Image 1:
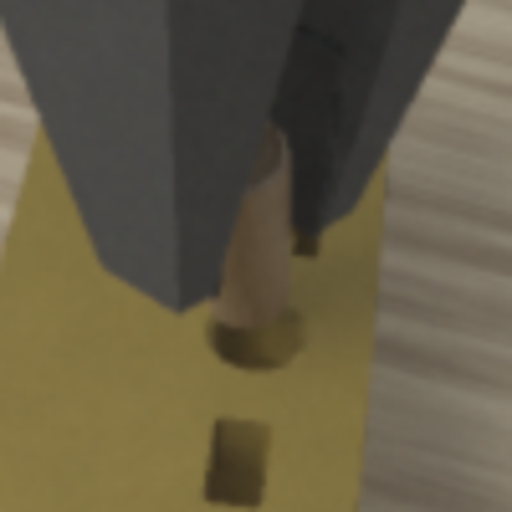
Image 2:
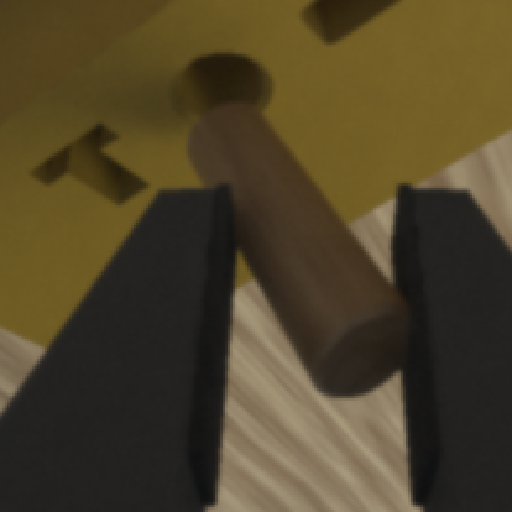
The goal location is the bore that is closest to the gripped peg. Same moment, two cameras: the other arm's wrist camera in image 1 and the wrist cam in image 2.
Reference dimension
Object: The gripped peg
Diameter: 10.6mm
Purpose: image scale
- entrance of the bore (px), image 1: (256,333)
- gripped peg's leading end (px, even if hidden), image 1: (247,292)
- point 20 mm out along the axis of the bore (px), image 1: (267,218)
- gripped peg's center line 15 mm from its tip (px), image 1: (244,237)
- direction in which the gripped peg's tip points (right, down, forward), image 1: [0.09, 0.49, 0.87]
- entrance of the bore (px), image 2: (221,91)
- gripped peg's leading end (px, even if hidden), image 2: (226,137)
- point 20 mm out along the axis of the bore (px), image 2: (232,217)
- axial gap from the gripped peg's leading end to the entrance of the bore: 6 mm
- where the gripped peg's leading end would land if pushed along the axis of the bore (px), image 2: (223,103)
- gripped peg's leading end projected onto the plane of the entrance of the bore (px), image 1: (244,325)

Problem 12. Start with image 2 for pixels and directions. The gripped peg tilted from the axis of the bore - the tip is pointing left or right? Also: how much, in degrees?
17° left

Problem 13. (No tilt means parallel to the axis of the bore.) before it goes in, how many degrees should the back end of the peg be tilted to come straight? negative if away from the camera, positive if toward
-10°

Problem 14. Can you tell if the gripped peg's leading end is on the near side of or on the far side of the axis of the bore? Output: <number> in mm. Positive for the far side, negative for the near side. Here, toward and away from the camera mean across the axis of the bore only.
+2
